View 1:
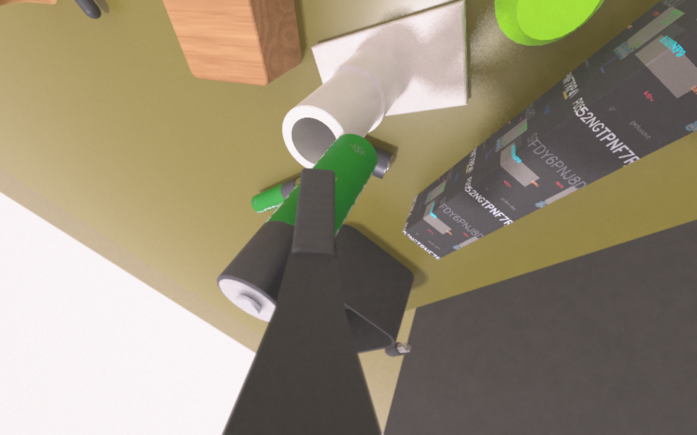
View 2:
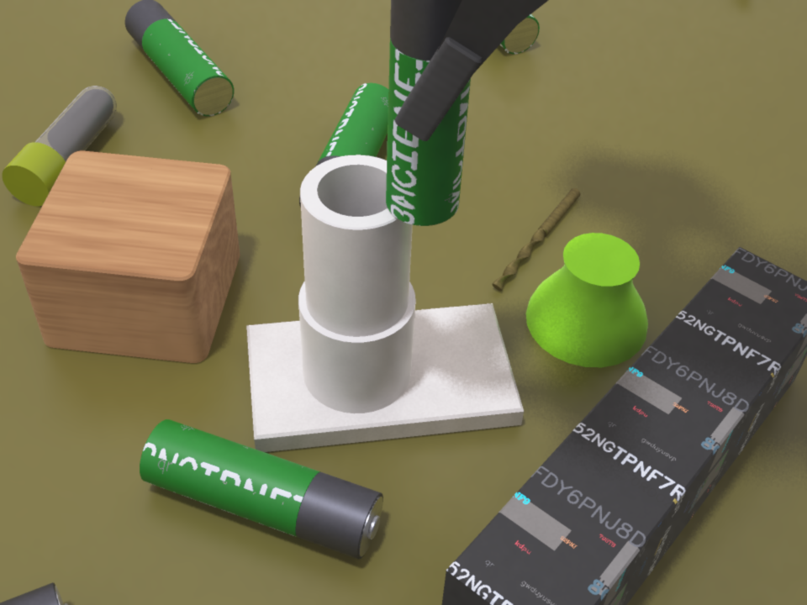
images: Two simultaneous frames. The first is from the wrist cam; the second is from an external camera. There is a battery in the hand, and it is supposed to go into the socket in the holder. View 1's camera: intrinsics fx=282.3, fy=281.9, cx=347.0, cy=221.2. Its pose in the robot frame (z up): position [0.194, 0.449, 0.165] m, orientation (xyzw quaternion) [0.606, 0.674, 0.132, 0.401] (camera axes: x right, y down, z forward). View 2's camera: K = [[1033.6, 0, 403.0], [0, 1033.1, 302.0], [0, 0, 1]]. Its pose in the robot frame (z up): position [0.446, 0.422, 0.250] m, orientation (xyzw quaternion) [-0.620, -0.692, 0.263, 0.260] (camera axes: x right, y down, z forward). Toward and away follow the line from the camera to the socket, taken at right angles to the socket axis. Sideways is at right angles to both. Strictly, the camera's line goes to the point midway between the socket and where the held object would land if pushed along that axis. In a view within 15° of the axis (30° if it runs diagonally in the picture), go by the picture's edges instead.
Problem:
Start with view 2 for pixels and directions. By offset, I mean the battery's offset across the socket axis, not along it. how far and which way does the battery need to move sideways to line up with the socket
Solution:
16.4 mm left

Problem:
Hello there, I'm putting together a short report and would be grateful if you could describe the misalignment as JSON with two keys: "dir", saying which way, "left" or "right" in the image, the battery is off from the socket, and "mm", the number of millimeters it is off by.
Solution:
{"dir": "right", "mm": 16.4}

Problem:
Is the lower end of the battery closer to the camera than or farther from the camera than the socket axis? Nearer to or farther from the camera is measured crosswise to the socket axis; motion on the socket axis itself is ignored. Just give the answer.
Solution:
closer

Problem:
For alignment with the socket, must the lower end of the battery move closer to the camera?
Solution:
no

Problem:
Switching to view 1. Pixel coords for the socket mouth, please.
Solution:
(314, 142)

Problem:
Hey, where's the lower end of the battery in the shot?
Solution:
(354, 156)

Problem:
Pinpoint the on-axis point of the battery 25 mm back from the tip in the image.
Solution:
(325, 196)

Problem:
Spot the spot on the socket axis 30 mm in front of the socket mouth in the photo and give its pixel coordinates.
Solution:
(271, 188)

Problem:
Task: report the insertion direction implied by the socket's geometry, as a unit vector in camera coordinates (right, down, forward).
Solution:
[0.38, -0.66, 0.64]

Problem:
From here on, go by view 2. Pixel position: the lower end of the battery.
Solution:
(422, 202)

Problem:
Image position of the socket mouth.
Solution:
(357, 189)

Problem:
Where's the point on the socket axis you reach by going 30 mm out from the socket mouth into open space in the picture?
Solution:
(357, 90)

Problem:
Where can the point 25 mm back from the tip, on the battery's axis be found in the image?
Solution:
(427, 120)

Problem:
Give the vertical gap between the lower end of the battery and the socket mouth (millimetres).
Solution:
0.2

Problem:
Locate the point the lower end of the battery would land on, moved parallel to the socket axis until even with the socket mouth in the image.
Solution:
(422, 203)

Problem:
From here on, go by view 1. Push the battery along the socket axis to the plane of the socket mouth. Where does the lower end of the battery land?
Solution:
(354, 155)
